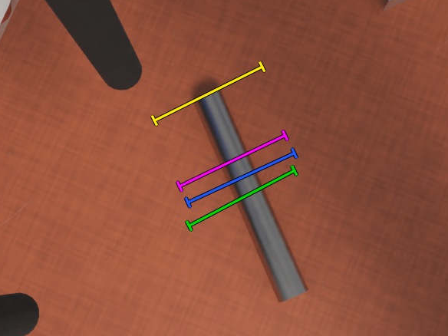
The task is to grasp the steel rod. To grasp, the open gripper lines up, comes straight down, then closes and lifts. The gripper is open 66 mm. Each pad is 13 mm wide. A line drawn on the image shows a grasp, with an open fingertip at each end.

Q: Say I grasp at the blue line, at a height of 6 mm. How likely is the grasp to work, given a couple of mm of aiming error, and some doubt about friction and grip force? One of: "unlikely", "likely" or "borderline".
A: likely
